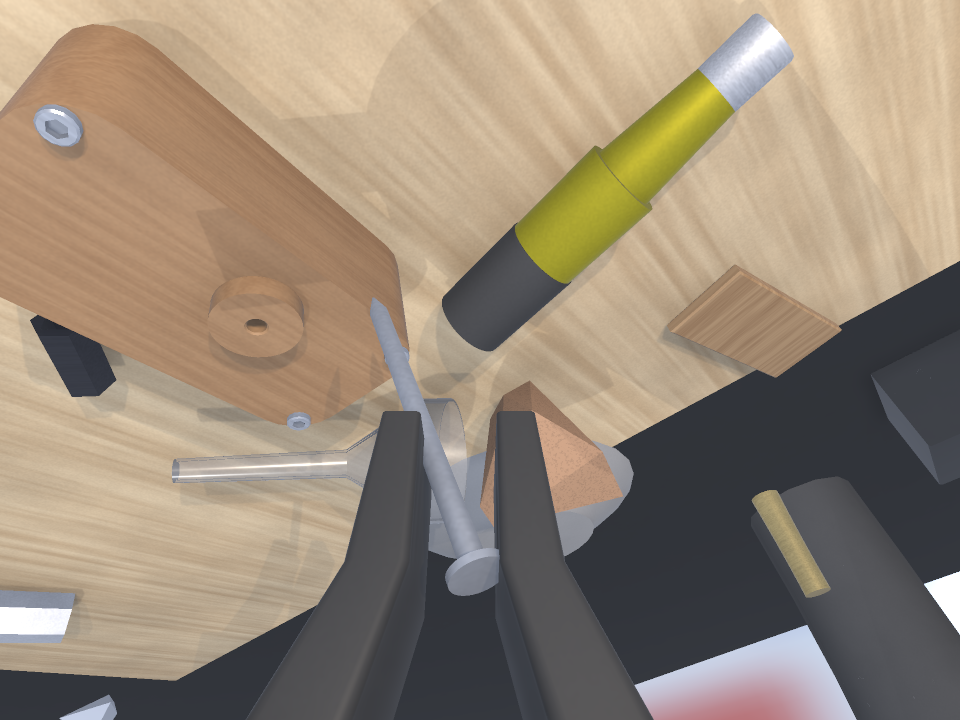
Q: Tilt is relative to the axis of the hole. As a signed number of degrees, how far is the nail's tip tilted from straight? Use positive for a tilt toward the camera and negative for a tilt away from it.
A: -11°
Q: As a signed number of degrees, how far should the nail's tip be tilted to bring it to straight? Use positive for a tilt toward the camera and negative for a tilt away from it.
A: +11°
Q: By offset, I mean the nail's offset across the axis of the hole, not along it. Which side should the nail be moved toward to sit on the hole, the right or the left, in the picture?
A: left
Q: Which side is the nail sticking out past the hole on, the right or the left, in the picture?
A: right
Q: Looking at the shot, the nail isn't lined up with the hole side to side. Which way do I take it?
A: Left
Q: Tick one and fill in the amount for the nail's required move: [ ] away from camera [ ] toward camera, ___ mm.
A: Away from camera, 19.5 mm
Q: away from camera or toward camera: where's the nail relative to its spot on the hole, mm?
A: toward camera, 19.5 mm
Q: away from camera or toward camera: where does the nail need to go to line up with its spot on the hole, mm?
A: away from camera, 19.5 mm
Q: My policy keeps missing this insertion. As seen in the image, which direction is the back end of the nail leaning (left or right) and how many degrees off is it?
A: Right, 7 degrees
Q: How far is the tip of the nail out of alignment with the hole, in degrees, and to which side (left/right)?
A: 7 degrees, left
